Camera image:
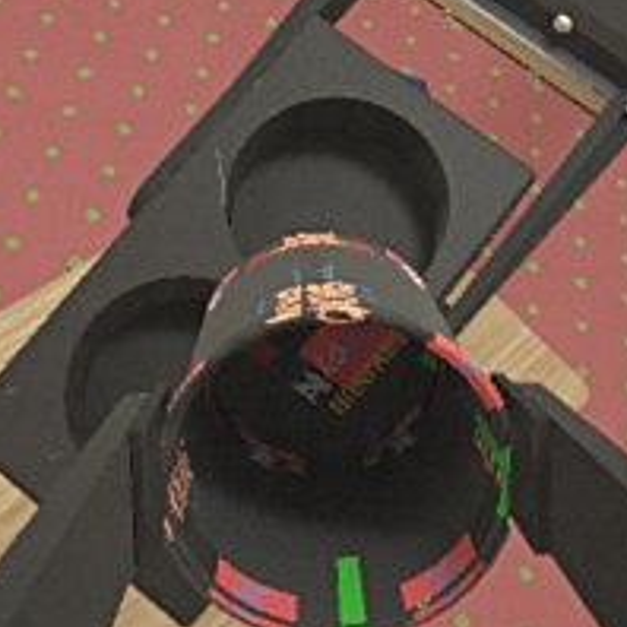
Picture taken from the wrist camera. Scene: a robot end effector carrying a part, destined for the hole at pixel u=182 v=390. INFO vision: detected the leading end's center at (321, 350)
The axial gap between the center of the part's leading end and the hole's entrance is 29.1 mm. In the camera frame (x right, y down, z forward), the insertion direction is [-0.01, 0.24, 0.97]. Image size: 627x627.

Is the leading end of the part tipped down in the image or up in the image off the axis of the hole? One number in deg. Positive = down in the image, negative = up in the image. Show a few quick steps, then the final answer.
Leading end at (321, 350)
50 mm back along its center line: (332, 449)
If it were straight, that would be at (332, 299)
The difference has a component of 144.4 px down in the image
At about 5.7 px/mm, that's 144.4 / 5.7 = 25.3 mm
Its back end leans asin(25.3 / 50) = 30° that way, so its leading end points up in the image
Answer: -30

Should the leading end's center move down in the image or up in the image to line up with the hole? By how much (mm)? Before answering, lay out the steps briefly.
Leading end at (321, 350), hole at (182, 390)
Gap along the axis ≈ 29.1 mm
Pushed straight in, it lands at (317, 371)
Its miss has a component of 19.7 px up in the image
Scale that way ≈ 3.97 px/mm
Offset = 19.7 / 3.97 = 5.0 mm
Answer: down, 5.0 mm

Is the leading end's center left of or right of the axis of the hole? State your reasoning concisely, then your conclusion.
Leading end at (321, 350), hole at (182, 390)
Gap along the axis ≈ 29.1 mm
Pushed straight in, it lands at (317, 371)
Its miss has a component of 134.6 px right
Scale that way ≈ 4.0 px/mm
Offset = 134.6 / 4.0 = 33.6 mm
Answer: right

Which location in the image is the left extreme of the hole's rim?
(63, 390)

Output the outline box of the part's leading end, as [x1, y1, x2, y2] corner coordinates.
[201, 233, 441, 459]

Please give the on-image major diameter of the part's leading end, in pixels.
241 px

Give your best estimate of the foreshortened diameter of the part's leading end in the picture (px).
225 px

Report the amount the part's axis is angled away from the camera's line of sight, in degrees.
20°

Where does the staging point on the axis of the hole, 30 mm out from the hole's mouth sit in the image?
(169, 371)

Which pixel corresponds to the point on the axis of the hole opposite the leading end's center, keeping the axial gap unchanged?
(169, 372)
